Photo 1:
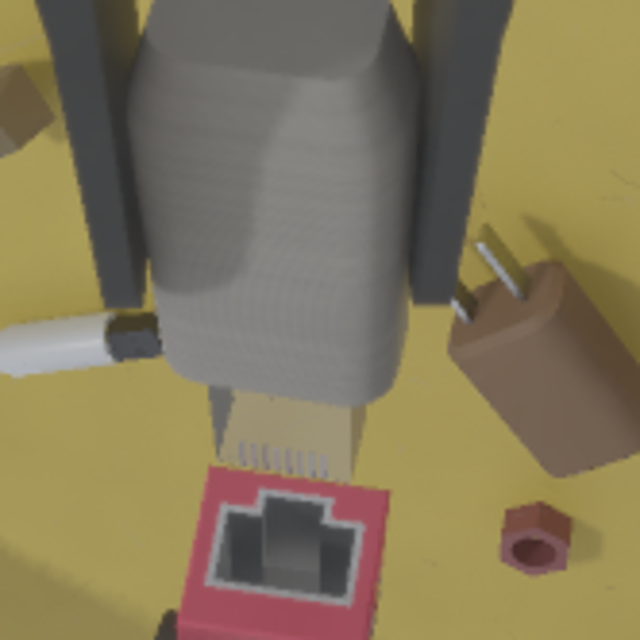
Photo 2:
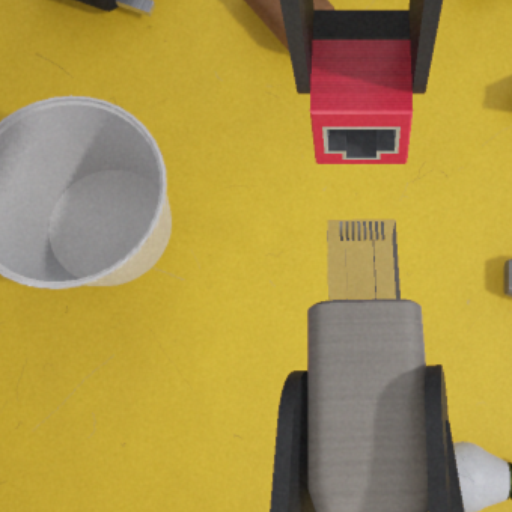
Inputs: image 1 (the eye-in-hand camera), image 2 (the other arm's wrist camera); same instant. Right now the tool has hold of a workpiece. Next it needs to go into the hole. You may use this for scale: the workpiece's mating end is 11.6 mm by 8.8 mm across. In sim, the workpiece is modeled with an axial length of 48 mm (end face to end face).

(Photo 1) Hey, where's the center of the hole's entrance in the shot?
x=285, y=554
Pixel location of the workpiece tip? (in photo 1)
x=292, y=441
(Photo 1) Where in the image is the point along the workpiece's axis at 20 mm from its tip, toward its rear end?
x=283, y=298
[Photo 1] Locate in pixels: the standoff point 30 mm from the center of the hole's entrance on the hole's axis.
x=284, y=380
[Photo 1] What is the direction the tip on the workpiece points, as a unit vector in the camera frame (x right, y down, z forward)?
[0.04, 0.43, 0.90]
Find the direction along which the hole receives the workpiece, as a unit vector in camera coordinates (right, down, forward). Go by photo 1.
[0.01, 0.40, 0.92]
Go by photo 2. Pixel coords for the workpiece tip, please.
x=360, y=226
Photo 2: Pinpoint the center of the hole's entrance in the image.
x=361, y=140
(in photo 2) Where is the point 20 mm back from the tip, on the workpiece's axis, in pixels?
x=365, y=339
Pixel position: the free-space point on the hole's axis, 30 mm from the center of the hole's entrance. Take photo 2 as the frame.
x=361, y=297
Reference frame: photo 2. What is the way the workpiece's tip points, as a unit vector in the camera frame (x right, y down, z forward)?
[-0.04, -0.90, 0.43]
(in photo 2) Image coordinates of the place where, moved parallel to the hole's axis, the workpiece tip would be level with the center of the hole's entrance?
x=360, y=148
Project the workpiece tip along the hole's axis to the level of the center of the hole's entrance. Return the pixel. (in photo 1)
x=291, y=528
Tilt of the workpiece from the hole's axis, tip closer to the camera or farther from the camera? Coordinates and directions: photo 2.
closer
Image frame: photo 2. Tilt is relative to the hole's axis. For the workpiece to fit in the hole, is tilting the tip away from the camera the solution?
Yes
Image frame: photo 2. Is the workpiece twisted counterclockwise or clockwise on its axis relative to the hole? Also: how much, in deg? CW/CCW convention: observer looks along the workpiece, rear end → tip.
3° clockwise
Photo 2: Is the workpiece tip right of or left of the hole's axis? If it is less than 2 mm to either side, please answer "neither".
neither
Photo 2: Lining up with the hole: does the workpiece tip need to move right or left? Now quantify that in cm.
0.02 cm right
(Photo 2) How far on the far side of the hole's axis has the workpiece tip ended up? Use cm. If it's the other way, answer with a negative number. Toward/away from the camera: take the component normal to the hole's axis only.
0.28
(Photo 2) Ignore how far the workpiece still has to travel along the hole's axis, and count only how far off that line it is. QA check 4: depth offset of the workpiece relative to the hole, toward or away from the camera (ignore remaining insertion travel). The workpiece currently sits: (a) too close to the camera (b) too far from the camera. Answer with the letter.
b
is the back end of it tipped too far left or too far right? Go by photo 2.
right
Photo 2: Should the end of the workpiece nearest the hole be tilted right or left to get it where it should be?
right
